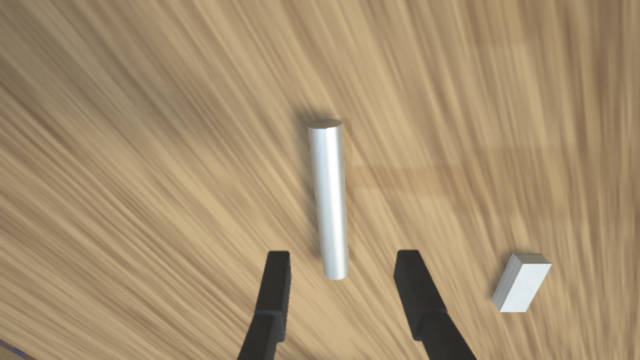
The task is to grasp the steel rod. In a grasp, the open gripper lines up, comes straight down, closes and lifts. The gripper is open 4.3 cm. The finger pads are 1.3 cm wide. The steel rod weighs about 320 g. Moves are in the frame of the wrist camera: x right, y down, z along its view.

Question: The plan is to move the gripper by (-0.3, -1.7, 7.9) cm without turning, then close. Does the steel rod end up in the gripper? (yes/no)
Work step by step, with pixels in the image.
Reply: Open fingertips: (298, 205) and (359, 205)
Their height above the table: 0.8 cm
Way in: clear.
The fingers overlap it by 1.3 cm from their tips.
Width at the pads: 2.1 cm
Once gripped, the pads press on it head-on.
Weight: about 320 g
Center of mass: (331, 207), 0.0 cm horizontally from the middle of where it's gripped
The pads can hold that.
Answer: yes
